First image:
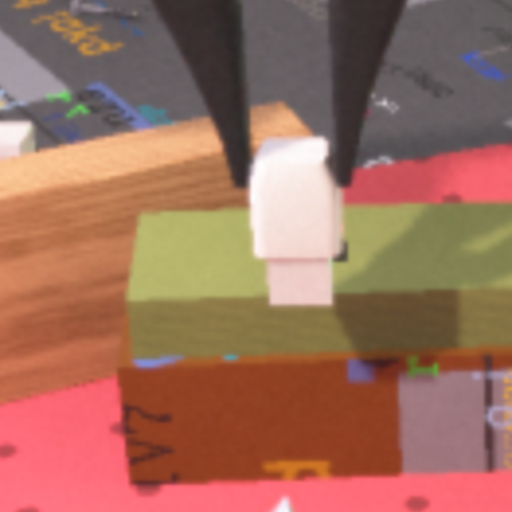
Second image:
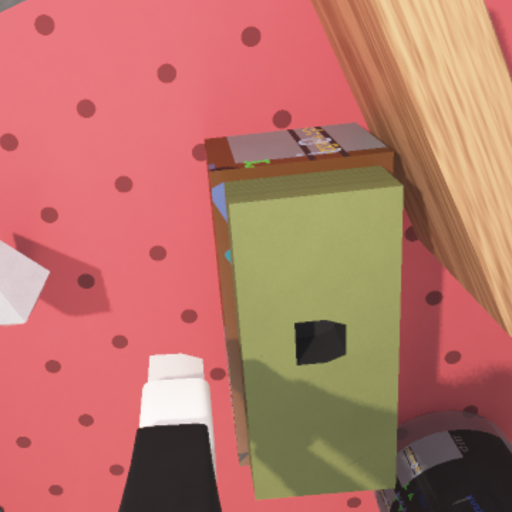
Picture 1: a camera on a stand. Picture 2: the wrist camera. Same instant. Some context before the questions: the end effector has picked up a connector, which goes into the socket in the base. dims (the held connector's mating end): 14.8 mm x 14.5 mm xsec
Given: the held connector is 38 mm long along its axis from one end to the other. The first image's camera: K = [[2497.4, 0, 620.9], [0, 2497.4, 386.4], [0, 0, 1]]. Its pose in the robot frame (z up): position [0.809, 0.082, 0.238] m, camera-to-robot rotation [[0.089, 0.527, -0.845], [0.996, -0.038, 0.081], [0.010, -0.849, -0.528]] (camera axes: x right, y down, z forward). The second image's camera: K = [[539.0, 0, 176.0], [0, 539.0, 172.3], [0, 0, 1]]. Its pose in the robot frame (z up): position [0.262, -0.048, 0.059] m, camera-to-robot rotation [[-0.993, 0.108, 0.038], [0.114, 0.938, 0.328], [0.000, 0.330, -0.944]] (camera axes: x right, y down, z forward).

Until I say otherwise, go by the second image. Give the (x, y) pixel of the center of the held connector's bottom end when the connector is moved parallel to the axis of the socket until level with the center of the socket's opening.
(177, 348)
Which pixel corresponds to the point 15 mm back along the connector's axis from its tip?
(178, 415)
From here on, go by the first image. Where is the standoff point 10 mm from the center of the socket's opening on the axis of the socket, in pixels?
(316, 214)
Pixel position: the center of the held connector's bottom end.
(302, 290)
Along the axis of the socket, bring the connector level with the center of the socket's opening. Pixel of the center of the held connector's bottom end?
(305, 332)
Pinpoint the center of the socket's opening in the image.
(318, 248)
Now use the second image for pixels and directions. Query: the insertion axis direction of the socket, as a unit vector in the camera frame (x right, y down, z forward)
[0.00, -0.33, 0.94]
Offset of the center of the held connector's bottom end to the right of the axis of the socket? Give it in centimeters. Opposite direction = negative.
-4.26
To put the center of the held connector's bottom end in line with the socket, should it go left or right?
Right
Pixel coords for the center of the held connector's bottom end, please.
(177, 375)
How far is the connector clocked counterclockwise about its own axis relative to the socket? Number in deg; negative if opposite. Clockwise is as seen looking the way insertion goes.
-2.4
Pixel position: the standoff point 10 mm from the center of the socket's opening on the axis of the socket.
(329, 364)
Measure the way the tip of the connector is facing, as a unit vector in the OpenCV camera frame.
[0.00, -0.33, 0.94]
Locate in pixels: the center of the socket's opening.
(320, 342)
